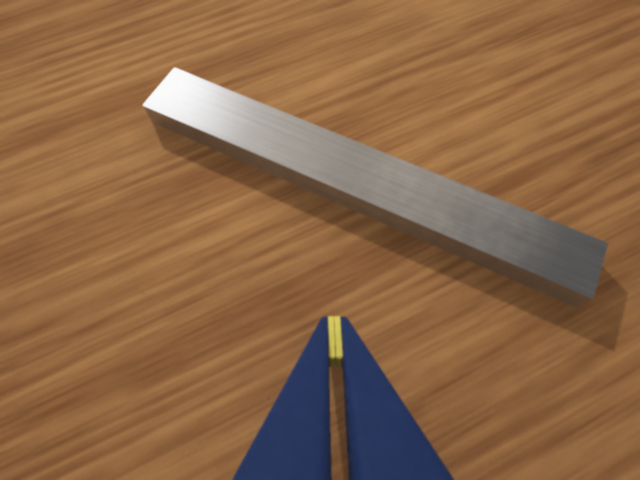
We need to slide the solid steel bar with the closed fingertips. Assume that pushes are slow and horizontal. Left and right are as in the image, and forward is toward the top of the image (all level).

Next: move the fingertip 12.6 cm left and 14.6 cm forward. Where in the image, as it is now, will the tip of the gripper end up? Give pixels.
[98, 56]

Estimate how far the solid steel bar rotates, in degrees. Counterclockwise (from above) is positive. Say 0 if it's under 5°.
0
